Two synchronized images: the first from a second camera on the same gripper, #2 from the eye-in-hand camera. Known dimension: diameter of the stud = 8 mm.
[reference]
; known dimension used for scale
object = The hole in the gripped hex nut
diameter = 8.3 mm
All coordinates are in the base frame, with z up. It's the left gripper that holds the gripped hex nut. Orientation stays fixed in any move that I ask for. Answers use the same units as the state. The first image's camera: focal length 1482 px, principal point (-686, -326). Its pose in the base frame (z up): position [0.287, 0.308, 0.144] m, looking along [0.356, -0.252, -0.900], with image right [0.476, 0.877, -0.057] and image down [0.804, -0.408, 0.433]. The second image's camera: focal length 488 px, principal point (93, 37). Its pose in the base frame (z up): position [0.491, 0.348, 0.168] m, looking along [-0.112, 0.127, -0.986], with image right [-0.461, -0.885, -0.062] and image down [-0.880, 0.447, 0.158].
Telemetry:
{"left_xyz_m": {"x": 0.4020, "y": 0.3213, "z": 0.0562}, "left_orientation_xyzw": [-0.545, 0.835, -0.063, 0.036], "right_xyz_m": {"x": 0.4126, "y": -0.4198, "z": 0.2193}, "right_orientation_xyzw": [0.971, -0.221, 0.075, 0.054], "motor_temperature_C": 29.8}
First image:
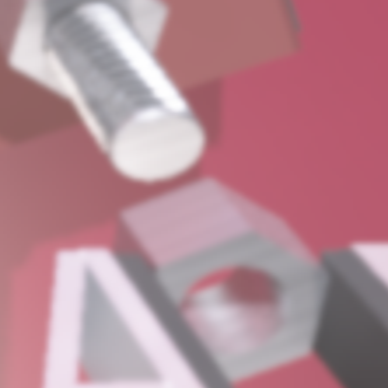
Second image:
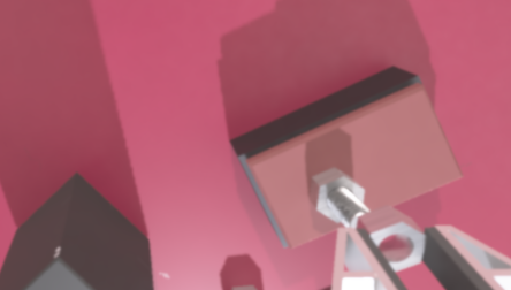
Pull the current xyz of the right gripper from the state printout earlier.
{"x": 0.4126, "y": -0.4198, "z": 0.2193}

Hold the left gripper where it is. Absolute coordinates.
{"x": 0.4020, "y": 0.3213, "z": 0.0562}

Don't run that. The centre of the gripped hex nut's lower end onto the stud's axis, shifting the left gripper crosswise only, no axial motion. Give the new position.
{"x": 0.3986, "y": 0.3231, "z": 0.0562}
